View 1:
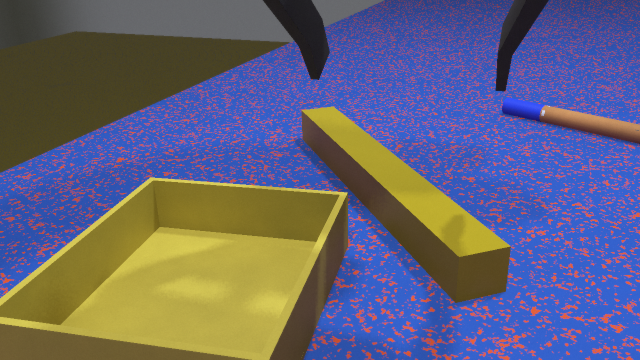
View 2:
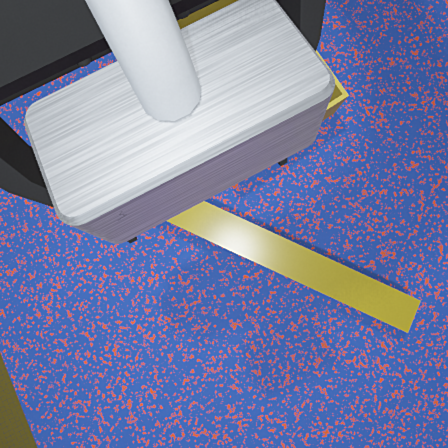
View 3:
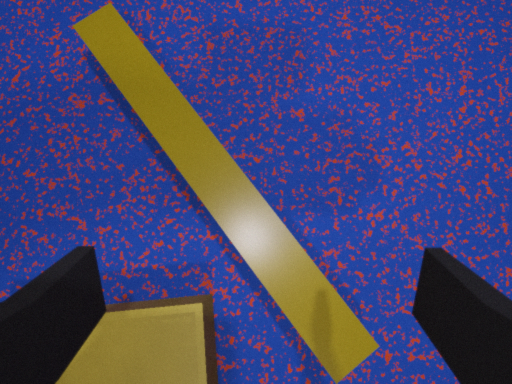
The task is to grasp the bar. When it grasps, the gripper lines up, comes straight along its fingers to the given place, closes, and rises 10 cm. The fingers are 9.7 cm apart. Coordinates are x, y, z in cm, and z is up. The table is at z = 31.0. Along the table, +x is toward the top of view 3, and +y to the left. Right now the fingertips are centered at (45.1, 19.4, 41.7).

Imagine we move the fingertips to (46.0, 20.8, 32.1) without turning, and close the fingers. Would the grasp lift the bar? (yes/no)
no
